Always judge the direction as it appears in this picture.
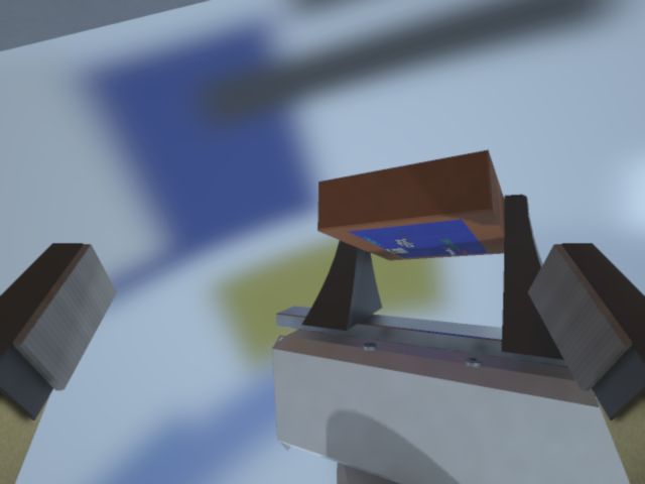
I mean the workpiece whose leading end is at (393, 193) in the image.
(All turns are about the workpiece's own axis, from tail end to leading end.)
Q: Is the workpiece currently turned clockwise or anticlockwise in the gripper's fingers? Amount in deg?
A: Anticlockwise, 5 degrees
